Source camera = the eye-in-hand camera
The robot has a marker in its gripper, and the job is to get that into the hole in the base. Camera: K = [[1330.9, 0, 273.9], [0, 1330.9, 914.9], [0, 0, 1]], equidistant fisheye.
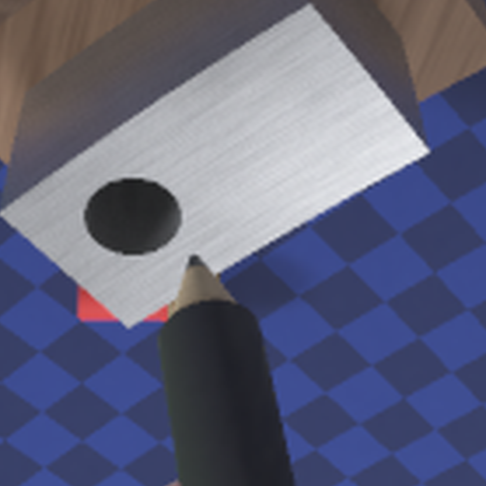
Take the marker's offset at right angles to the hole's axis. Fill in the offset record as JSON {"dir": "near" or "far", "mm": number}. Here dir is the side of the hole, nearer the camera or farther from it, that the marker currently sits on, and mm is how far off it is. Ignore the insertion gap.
{"dir": "near", "mm": 12.1}

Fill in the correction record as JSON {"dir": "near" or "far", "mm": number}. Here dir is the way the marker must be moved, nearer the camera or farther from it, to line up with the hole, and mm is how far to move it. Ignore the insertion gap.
{"dir": "far", "mm": 12.1}

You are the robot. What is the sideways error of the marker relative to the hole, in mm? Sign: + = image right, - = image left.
+9.7 mm

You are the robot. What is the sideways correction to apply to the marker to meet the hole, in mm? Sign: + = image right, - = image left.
-9.7 mm

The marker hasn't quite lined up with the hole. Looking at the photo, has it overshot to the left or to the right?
It has overshot to the right.

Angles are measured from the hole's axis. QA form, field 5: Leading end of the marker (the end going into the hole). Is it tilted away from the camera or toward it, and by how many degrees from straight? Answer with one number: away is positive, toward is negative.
-4°

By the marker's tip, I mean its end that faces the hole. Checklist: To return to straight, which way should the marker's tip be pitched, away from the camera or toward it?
The tip should be pitched 4° away from the camera.

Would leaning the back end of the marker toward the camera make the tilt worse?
No

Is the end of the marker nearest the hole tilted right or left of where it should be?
left

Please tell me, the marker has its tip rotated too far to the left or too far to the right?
Too far to the left.
